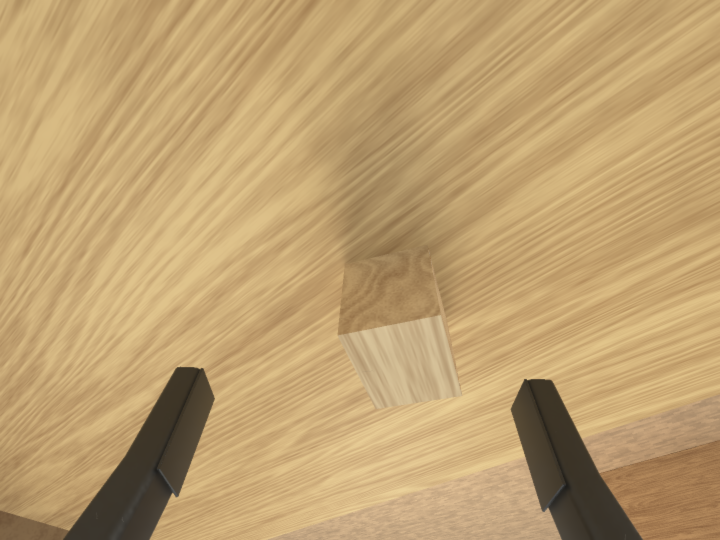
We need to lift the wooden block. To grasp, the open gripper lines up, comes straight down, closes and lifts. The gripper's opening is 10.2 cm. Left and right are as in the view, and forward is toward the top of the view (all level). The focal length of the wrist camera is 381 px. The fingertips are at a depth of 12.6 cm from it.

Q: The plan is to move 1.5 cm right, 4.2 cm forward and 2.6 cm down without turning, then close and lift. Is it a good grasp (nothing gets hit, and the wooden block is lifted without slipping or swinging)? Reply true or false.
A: false
